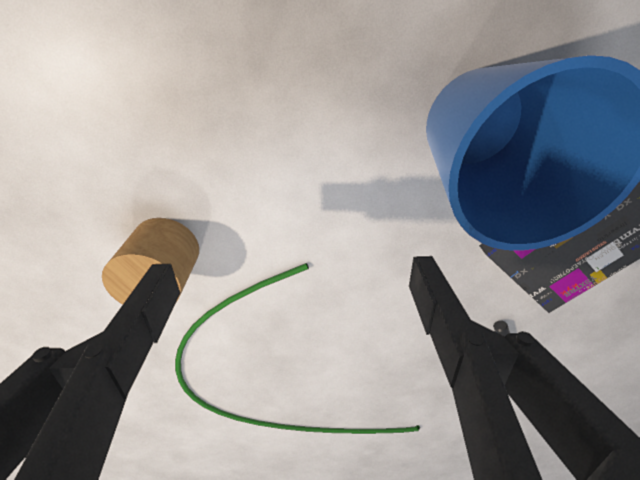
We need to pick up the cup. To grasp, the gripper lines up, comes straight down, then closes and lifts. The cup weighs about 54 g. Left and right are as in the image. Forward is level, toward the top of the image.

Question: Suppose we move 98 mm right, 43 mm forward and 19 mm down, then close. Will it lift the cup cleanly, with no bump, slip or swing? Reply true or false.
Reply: true

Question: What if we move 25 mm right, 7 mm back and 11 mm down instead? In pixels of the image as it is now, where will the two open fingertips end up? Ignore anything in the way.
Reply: (242, 274) and (456, 268)

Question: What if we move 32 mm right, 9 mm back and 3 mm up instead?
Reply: (253, 298) and (481, 291)

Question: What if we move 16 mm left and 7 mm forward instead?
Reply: (133, 266) and (374, 259)

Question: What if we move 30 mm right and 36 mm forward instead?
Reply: (234, 201) and (503, 193)
